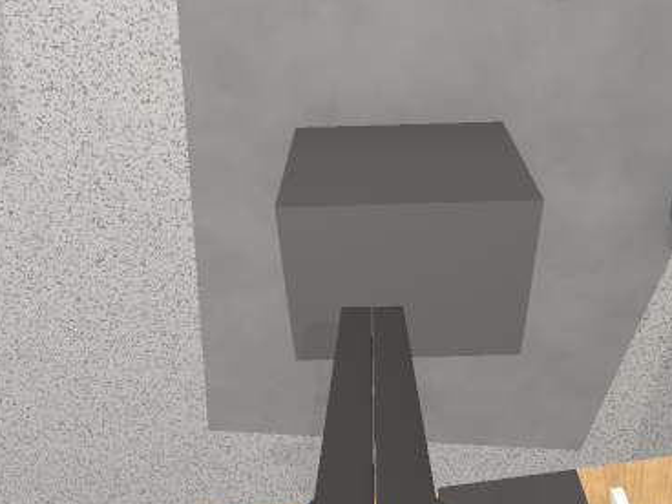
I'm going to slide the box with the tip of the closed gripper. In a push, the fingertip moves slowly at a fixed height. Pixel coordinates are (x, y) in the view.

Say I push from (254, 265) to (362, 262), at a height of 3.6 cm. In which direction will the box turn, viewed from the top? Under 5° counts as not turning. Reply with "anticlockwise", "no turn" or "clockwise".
anticlockwise
